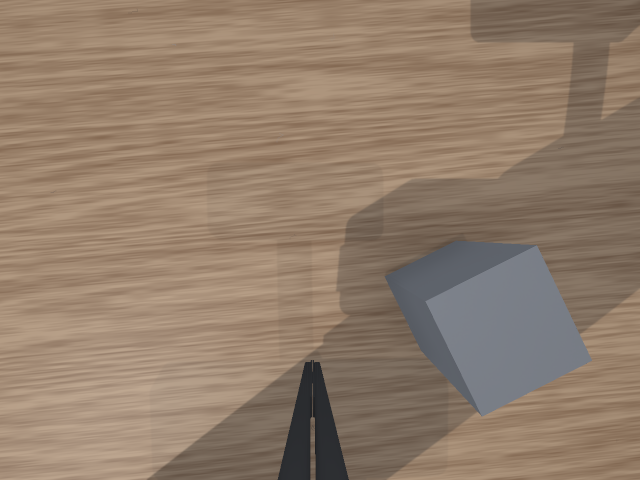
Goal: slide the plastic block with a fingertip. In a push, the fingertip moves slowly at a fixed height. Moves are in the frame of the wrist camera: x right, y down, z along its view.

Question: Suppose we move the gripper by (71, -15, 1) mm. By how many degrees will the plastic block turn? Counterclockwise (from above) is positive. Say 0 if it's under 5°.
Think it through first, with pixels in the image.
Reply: The push goes from (312, 369) to (460, 337).
In the image, it goes mostly right.
The center of mass is at (466, 309). Projected to the push's height, it's at (448, 301).
The push's line passes below the center of mass.
Pushing right, below the center of mass, turns it counterclockwise.
Answer: 38

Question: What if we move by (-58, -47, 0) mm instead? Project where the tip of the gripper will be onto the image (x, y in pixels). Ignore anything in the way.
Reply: (190, 270)
